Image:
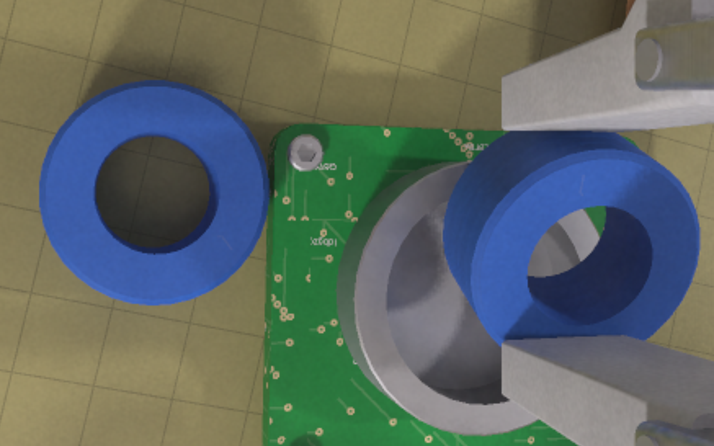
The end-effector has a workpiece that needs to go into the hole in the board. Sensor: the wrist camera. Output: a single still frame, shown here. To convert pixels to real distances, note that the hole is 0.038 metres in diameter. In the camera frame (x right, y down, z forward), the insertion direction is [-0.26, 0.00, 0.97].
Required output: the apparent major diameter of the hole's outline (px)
214 px
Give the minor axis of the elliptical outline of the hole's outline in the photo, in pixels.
197 px
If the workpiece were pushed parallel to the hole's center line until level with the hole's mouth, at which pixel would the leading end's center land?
[528, 221]
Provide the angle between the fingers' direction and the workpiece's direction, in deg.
21°
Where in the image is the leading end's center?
[549, 223]
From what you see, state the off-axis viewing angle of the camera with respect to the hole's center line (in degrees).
24°
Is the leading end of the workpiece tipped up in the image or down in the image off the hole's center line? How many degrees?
Up, 21°
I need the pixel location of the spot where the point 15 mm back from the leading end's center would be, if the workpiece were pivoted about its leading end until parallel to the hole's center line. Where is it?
[593, 227]
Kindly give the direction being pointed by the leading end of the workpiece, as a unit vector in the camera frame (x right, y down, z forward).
[-0.18, -0.36, 0.92]
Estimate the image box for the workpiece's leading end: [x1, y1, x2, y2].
[442, 118, 652, 319]
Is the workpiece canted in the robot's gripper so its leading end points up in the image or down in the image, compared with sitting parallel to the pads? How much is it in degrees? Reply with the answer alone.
Up, 21°
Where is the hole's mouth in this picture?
[488, 297]
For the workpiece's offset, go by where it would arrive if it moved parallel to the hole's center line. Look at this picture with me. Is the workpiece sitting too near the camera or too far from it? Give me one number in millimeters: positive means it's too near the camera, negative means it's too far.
-4.8 mm
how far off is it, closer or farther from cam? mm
farther, 4.8 mm
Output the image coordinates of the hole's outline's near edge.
[388, 279]
